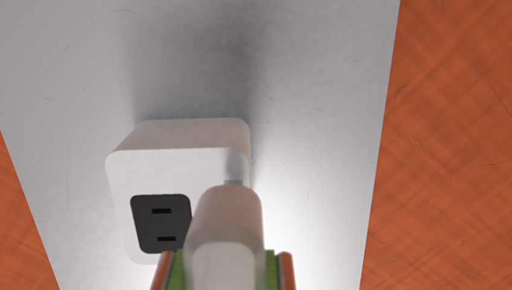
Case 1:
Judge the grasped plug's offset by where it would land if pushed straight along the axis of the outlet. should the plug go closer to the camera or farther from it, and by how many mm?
farther from the camera, 20.0 mm

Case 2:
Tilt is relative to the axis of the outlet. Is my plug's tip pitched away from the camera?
Yes.

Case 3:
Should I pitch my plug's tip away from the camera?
No.

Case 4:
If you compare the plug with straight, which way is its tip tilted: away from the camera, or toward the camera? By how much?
Away from the camera, 6 degrees

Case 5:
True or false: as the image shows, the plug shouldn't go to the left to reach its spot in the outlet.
False

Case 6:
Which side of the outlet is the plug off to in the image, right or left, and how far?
Right, 21.7 mm
